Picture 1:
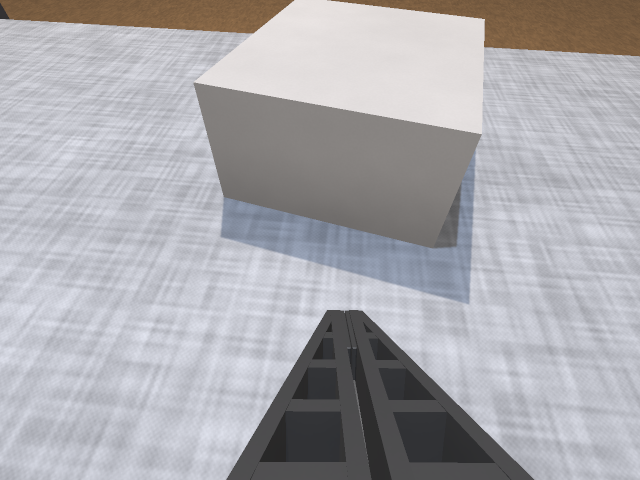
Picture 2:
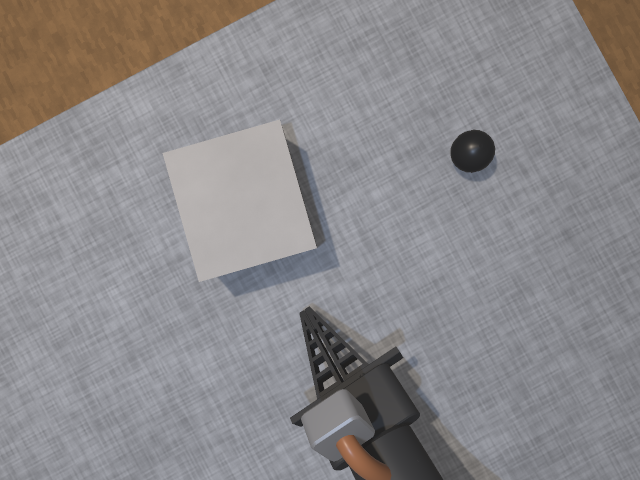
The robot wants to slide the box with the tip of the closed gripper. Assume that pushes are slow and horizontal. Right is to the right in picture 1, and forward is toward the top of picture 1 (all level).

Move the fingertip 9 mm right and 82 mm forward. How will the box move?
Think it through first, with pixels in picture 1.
The push goes from [344, 323] to [354, 171].
In picture 1, it goes mostly up.
The center of mass is at [356, 106]. Projected to the push's height, it's at [354, 130].
The push's line passes through the center of mass.
Pushing up, through the center of mass, slides it with almost no turn.
Answer: It slides along with almost no turn.

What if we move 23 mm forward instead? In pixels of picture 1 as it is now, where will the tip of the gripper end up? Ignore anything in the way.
[341, 267]

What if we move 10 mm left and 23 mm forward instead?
[316, 269]

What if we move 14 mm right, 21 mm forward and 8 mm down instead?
[374, 285]

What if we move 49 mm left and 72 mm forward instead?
[233, 183]

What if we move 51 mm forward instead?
[338, 217]

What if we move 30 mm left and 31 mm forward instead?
[264, 252]
